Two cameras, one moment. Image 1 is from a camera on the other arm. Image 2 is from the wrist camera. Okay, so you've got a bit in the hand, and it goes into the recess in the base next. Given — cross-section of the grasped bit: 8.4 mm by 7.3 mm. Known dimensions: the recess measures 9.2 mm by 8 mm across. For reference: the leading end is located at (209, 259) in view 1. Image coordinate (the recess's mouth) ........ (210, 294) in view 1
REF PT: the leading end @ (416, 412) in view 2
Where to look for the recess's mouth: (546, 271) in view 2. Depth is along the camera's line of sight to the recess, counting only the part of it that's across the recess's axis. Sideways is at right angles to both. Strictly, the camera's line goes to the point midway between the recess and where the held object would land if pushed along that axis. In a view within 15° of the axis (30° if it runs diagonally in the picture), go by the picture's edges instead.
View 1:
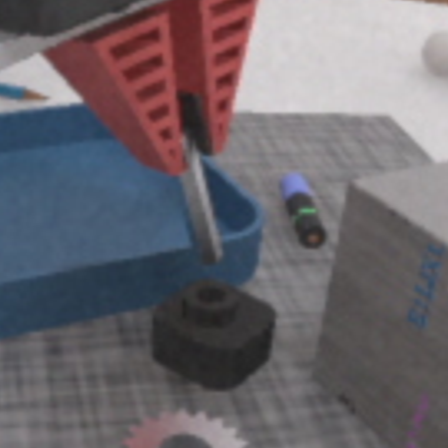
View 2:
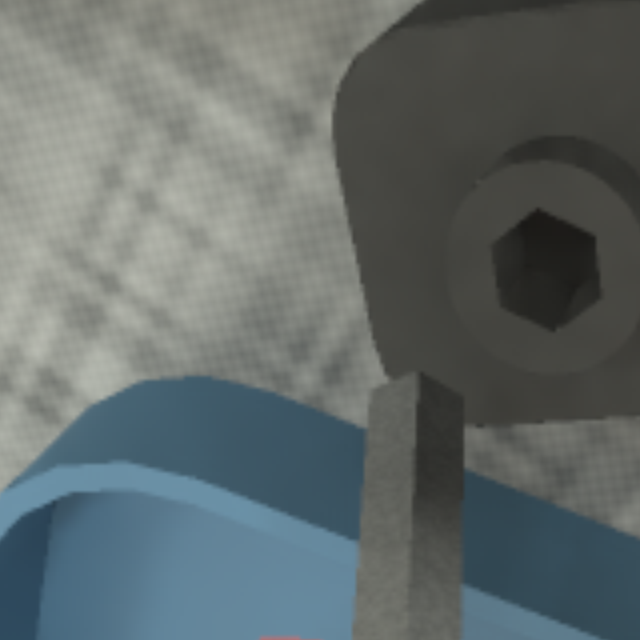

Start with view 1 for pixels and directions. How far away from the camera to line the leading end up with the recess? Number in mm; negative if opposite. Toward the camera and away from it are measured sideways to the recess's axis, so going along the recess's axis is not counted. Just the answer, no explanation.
-14
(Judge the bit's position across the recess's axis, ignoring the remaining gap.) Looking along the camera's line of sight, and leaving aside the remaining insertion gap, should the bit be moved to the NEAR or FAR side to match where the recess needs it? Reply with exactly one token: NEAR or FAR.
NEAR
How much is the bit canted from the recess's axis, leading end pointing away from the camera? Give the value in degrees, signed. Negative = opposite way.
1
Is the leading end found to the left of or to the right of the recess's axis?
Left
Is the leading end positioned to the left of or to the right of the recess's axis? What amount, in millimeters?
1 mm left
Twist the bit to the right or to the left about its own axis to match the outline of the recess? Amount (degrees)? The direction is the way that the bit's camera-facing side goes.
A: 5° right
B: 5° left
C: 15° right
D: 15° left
C
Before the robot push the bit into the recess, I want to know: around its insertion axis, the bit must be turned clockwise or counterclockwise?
Counterclockwise
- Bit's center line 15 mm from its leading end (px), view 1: (198, 216)
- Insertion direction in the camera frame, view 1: [-0.14, 0.83, 0.53]
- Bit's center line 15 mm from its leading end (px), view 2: (411, 538)
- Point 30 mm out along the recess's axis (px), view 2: (451, 436)
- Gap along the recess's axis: 3 mm
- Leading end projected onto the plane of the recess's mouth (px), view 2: (426, 397)
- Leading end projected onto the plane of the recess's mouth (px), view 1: (208, 268)
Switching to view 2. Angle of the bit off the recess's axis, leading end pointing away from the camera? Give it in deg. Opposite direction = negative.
-5
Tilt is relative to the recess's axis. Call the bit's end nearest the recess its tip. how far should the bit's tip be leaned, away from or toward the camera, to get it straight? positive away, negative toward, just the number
+5°
